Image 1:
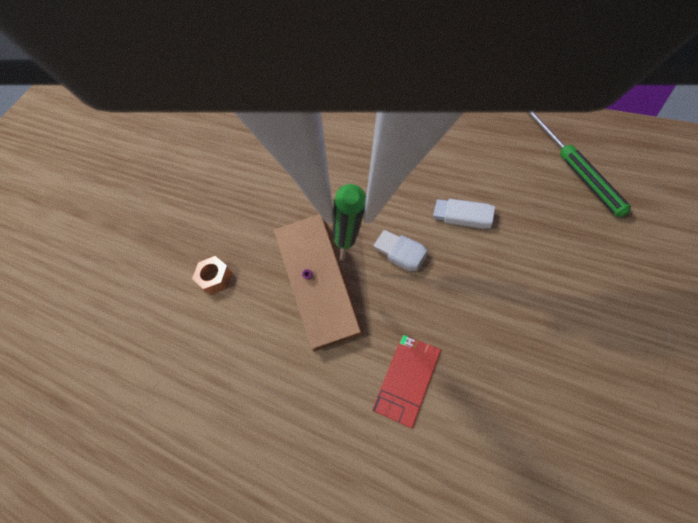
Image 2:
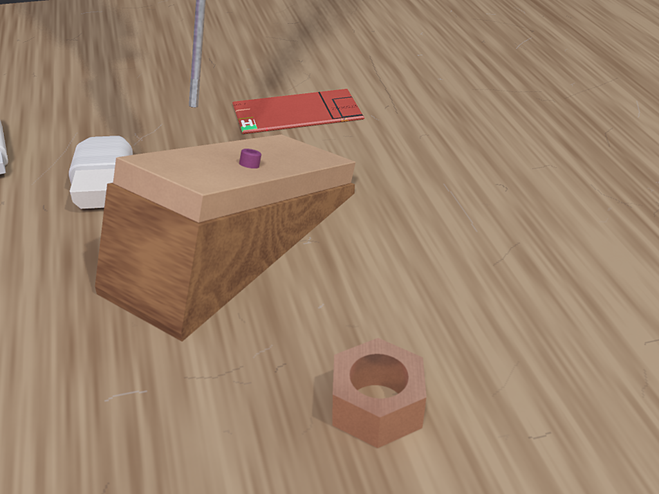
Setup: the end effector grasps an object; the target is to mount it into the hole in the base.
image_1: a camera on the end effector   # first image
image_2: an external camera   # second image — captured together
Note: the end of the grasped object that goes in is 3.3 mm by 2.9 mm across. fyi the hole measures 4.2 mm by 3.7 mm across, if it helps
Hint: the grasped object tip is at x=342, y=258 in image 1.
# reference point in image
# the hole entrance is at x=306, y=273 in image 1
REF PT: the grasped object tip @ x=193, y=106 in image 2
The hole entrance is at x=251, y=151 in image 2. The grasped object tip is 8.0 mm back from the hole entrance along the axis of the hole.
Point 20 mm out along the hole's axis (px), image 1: x=302, y=271
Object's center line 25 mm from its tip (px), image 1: x=343, y=251
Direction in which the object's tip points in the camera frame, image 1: [-0.04, 0.17, 0.99]
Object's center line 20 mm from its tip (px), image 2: x=197, y=49
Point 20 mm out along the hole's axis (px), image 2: x=262, y=94
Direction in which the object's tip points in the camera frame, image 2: [-0.12, 0.95, 0.30]
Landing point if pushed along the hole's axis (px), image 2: x=190, y=128
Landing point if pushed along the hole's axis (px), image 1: x=342, y=260
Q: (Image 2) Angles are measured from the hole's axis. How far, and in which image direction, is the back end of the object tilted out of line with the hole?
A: 5° to the left
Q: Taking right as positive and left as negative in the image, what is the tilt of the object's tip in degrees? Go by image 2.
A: 5°
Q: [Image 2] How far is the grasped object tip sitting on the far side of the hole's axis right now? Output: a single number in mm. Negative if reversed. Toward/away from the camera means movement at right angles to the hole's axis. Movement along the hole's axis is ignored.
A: 16
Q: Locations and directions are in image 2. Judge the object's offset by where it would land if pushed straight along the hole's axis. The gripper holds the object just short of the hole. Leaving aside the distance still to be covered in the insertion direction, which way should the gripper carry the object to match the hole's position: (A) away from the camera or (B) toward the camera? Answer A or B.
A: B
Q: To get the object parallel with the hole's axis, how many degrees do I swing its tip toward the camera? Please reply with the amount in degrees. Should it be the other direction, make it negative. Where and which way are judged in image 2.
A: -3
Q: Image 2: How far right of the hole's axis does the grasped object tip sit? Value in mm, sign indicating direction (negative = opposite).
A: -22
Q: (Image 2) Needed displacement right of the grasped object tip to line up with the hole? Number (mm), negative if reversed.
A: 22
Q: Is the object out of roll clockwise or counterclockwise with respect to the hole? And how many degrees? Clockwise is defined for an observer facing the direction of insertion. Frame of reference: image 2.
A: Unclear from this view: probably between 43° clockwise and 6° counterclockwise. A closer look or another angle would help.
